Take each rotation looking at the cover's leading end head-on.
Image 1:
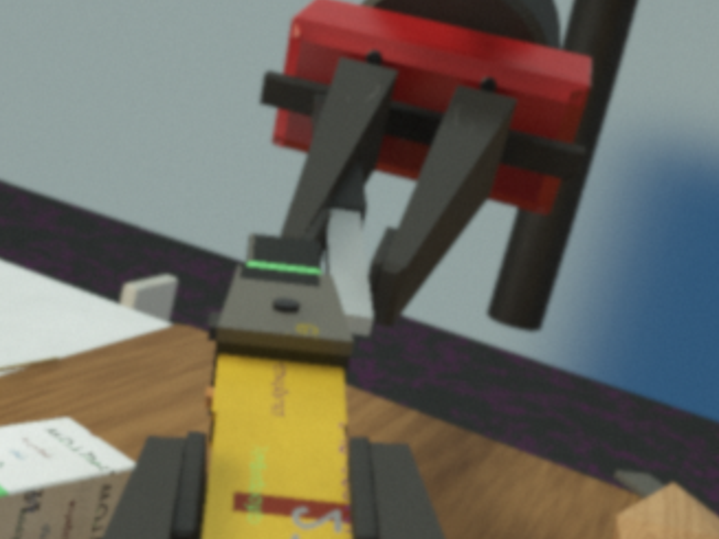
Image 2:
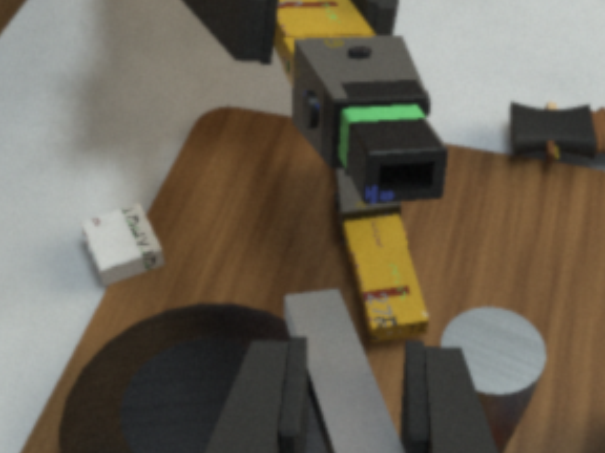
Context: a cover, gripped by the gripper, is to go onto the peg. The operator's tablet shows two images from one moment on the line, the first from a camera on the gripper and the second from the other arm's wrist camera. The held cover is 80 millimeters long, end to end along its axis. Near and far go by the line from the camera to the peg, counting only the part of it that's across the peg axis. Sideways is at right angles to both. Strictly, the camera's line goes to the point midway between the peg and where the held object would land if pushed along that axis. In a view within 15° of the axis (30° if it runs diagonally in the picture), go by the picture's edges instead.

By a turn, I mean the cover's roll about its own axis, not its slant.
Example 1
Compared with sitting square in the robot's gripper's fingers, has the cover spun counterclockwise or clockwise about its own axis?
Counterclockwise

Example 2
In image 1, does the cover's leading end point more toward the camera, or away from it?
Away

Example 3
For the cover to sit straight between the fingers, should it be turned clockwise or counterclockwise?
Clockwise
